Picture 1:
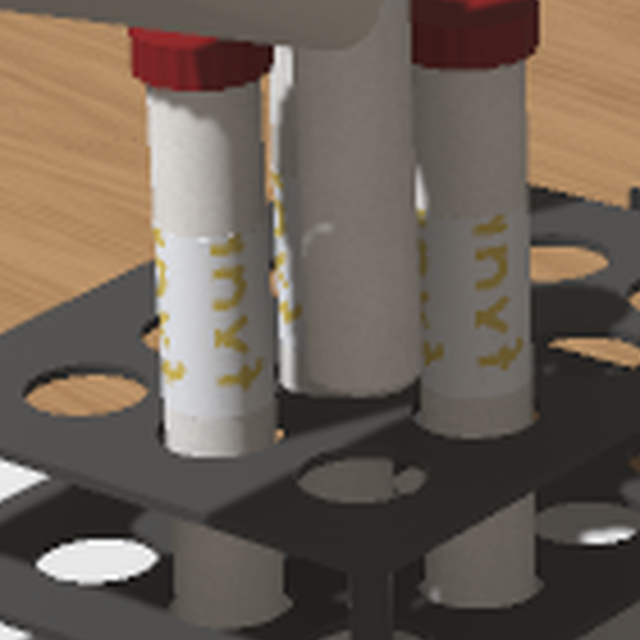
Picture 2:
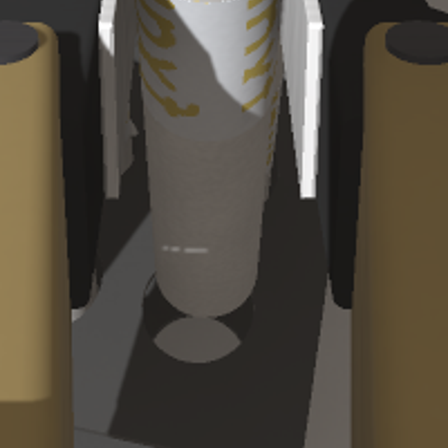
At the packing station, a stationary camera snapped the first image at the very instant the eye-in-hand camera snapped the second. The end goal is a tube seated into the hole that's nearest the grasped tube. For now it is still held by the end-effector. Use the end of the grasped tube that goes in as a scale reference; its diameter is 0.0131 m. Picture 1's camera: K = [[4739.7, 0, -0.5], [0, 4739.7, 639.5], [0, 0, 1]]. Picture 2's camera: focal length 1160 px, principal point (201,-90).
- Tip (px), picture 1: (365,376)
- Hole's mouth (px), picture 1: (362,474)
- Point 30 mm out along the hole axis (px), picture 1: (353,231)
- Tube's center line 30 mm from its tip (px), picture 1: (354,127)
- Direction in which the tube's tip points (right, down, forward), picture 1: [0.07, 0.90, 0.44]
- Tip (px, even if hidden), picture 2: (206,270)
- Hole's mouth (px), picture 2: (197,305)
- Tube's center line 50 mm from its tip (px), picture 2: (208,53)
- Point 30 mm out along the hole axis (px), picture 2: (199,207)
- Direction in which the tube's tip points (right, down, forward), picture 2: [0.00, 0.65, 0.76]
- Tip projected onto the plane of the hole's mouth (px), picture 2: (205,307)
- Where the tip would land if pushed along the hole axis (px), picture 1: (369,476)
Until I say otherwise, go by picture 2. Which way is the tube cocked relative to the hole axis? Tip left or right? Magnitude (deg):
Right, 1°
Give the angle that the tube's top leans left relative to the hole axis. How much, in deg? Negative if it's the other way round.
+1
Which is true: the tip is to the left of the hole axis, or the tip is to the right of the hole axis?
Right
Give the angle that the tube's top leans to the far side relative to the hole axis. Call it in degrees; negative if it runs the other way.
0
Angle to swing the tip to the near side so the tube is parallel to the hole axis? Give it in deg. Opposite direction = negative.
0
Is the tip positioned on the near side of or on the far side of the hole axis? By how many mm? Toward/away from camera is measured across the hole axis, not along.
Near side, 0.3 mm
